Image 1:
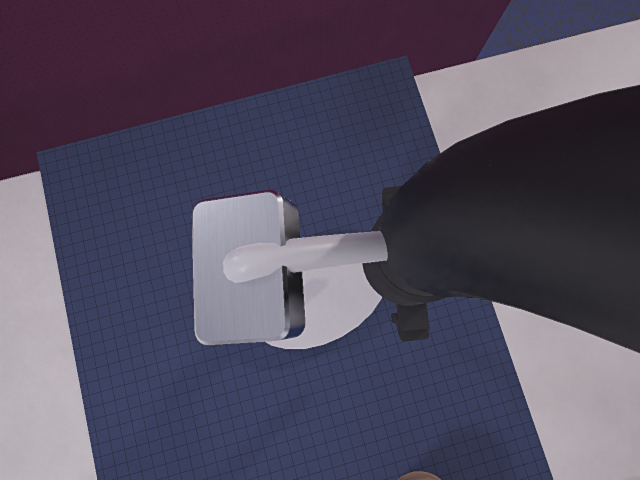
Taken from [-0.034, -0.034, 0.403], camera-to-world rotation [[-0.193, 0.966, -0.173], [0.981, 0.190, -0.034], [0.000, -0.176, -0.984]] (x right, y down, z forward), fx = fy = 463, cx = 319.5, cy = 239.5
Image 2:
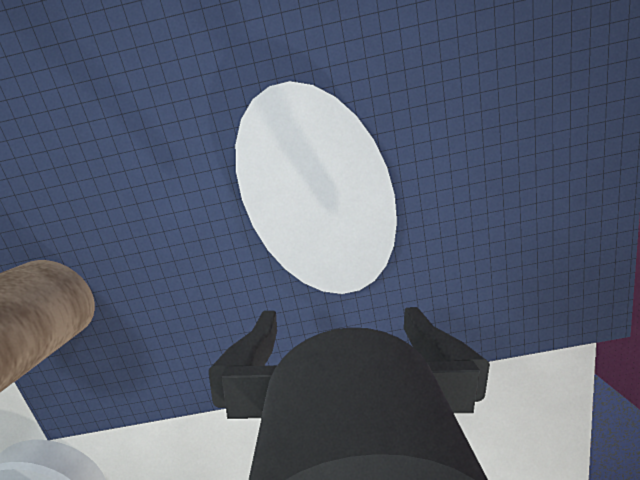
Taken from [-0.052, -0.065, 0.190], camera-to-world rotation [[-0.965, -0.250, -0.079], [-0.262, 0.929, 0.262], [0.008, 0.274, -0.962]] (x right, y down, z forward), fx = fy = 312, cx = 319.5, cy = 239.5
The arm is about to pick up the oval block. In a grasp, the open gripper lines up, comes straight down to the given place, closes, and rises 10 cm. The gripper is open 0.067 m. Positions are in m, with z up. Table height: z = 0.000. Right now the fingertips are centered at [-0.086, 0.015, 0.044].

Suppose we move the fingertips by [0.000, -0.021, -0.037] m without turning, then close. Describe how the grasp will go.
A finger hits the oval block on the way in.

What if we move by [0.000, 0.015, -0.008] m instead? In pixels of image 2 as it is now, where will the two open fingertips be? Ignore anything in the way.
[272, 337] and [391, 334]

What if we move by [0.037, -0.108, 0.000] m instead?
[249, 85] and [406, 81]

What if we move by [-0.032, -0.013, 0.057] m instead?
[353, 397] and [547, 393]

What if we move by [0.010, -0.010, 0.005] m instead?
[259, 305] and [394, 302]
